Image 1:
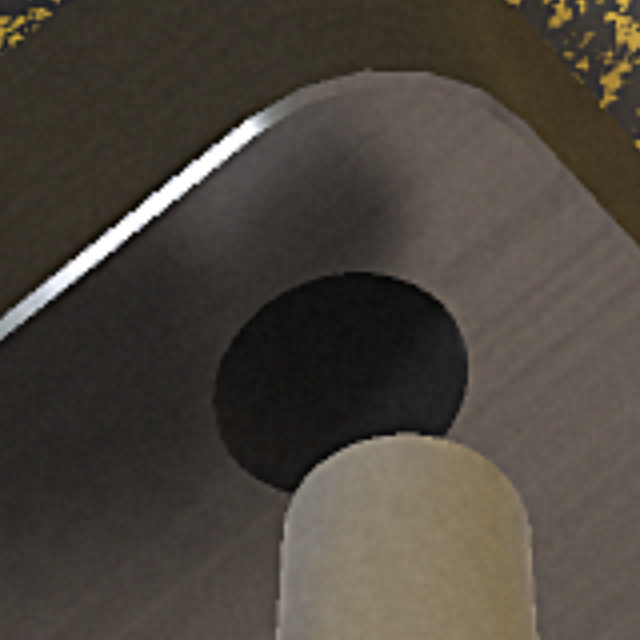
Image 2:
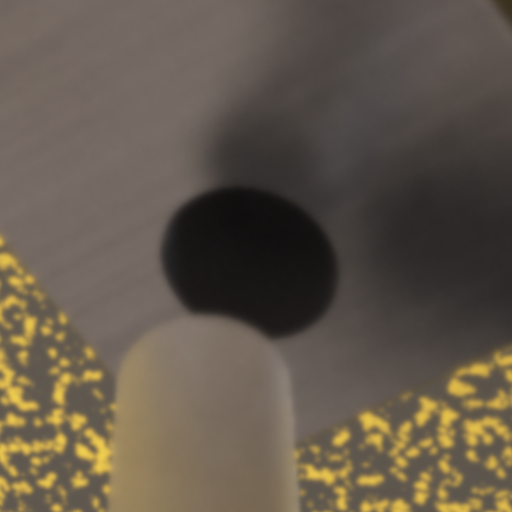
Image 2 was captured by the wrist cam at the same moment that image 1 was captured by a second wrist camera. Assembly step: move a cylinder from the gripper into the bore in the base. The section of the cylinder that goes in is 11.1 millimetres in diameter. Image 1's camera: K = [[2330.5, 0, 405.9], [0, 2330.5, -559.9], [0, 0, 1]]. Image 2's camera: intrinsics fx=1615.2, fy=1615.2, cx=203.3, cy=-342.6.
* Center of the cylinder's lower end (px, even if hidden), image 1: [406, 512]
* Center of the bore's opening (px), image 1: [342, 386]
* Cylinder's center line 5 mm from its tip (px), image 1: [406, 595]
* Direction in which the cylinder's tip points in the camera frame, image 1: [0.00, -0.29, 0.96]
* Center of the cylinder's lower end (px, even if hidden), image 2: [203, 371]
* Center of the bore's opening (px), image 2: [248, 264]
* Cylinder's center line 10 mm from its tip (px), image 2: [203, 490]
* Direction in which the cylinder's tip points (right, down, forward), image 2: [0.00, -0.29, 0.96]
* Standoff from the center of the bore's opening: 10.1 mm
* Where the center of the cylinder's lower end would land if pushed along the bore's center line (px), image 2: [232, 270]
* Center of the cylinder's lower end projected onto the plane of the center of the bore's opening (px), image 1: [365, 371]
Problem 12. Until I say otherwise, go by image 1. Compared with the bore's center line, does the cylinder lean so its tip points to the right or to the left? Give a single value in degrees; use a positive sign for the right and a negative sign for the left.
+12
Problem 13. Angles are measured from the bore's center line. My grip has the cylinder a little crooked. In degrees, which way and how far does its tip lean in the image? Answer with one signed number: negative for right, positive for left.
-12°
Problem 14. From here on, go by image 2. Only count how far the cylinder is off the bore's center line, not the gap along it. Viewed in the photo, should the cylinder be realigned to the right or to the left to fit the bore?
Right
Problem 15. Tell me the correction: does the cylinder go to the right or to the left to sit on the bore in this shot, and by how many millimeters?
To the right, 1.0 millimeters
